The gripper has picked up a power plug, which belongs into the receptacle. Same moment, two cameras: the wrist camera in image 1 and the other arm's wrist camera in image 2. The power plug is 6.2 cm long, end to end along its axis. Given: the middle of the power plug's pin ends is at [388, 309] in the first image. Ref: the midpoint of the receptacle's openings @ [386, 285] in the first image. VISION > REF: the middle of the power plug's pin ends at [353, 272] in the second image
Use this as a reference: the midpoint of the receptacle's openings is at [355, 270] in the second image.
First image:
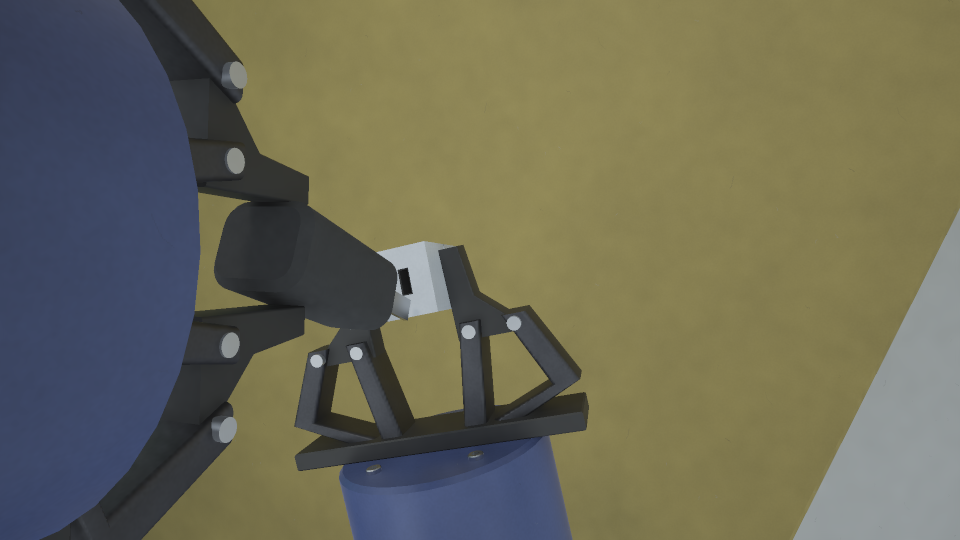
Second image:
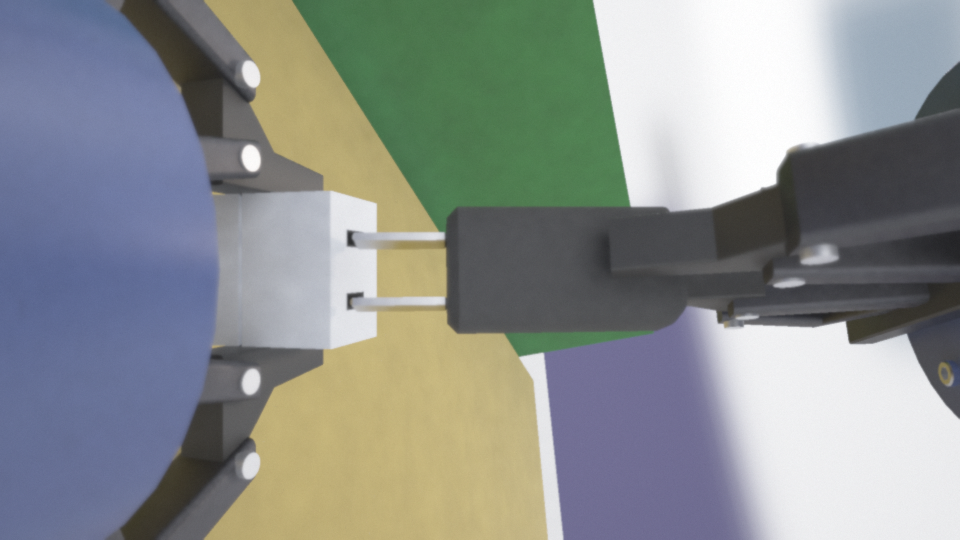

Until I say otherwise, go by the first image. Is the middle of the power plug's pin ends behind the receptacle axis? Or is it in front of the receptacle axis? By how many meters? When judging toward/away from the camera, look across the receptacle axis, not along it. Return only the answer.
0.0013 m in front
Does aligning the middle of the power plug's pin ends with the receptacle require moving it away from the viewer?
Yes
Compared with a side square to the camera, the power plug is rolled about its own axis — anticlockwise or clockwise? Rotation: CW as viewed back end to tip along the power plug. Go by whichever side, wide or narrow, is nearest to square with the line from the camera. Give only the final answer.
Anticlockwise
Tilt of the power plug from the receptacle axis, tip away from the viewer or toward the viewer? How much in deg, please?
2° toward
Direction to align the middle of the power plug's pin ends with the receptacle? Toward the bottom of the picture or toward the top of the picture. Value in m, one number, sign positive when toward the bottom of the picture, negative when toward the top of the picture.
-0.0072
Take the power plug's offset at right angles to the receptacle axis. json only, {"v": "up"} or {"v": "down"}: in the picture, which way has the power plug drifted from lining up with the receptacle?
{"v": "down"}
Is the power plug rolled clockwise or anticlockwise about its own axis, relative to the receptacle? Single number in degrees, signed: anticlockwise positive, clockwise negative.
-15
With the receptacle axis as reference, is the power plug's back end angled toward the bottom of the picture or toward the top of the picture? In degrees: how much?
17° up
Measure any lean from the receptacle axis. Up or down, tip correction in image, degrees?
Up 17°
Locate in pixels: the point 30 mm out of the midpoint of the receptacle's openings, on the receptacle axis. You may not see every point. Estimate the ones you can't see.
[340, 288]
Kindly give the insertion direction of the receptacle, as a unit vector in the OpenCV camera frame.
[0.24, 0.01, 0.97]
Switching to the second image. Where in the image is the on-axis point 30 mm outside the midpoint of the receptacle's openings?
[498, 270]
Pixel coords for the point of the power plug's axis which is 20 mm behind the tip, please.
[457, 271]
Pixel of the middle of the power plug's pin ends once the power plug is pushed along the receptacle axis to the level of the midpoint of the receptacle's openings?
[339, 272]
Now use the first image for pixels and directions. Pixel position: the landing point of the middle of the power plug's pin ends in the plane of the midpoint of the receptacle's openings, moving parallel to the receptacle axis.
[392, 308]
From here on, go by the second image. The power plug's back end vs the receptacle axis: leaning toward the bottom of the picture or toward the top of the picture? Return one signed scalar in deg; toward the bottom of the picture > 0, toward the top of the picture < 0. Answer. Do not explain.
-1
